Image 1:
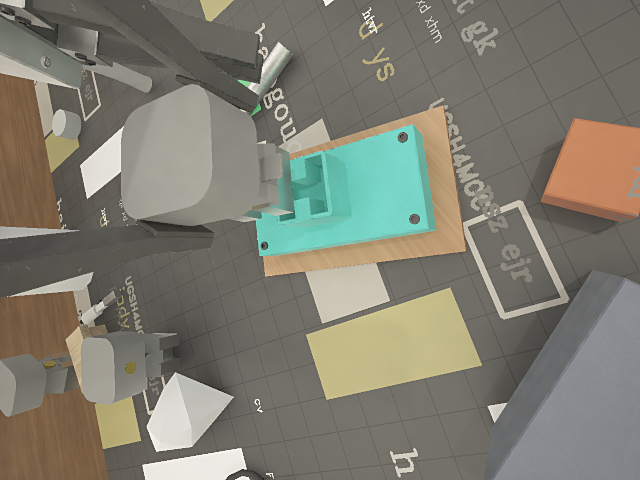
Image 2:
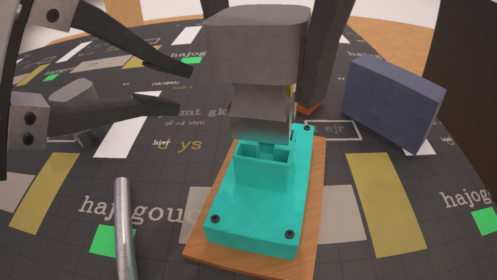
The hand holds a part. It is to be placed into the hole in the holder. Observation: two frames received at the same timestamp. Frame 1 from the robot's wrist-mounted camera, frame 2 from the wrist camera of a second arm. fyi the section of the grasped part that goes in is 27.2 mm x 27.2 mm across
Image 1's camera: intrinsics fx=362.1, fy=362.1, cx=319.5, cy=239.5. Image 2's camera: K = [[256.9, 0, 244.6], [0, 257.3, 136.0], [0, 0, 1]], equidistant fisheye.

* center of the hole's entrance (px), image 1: (299, 188)
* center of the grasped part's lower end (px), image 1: (268, 188)
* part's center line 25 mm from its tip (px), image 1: (230, 176)
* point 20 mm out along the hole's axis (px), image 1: (275, 182)
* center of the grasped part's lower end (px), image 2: (266, 126)
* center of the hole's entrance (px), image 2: (266, 141)
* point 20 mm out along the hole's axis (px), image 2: (267, 112)
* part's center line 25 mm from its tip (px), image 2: (264, 81)
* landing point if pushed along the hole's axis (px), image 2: (265, 150)
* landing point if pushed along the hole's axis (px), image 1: (288, 193)
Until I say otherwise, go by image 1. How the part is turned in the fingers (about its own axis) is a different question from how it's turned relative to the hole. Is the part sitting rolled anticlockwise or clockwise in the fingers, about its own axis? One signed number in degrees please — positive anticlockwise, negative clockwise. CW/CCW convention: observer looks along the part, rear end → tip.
31.2
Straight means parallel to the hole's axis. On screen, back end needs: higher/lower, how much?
Lower, 2.9°
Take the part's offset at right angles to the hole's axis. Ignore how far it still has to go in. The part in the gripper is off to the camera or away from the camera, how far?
Away from the camera, 6.0 mm.
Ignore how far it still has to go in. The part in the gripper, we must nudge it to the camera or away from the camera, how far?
To the camera, 6.0 mm.
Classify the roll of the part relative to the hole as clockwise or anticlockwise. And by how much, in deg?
1.1 deg clockwise
